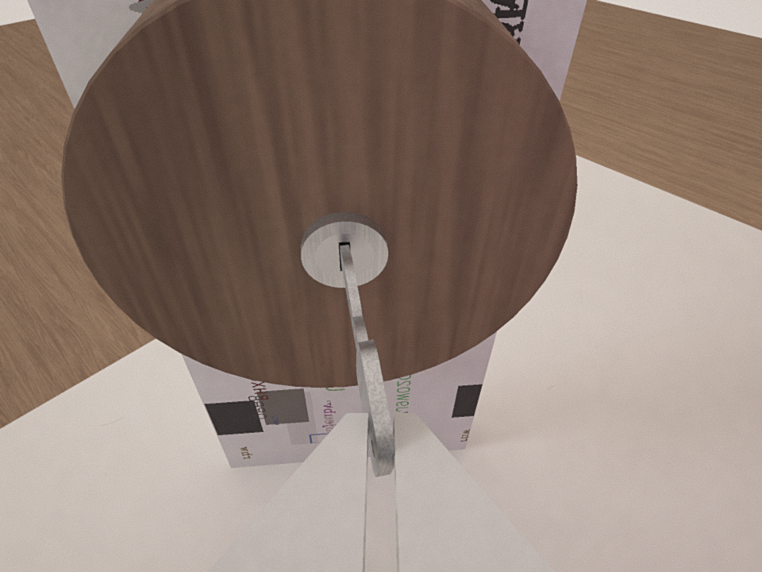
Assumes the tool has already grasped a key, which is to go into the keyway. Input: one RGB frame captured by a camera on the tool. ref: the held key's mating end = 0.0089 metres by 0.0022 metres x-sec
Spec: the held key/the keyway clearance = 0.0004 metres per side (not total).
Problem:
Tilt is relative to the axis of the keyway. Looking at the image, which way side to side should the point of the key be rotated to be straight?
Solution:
Right
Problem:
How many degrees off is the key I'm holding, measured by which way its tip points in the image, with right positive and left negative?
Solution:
-6°
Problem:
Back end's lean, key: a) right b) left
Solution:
a
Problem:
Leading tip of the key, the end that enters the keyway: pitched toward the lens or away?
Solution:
Toward the lens
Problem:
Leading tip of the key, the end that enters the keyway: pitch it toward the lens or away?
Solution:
Away
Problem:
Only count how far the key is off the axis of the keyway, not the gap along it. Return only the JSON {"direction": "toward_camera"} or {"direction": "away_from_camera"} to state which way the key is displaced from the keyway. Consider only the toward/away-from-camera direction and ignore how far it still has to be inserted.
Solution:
{"direction": "toward_camera"}
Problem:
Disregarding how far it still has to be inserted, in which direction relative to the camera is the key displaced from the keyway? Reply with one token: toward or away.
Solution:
toward
